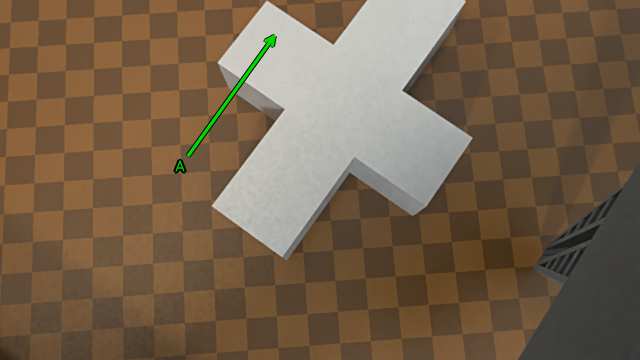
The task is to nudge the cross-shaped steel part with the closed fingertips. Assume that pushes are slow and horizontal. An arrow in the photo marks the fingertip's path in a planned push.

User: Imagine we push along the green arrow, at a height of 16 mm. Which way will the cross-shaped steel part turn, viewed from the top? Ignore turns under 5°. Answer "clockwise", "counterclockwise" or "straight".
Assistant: clockwise
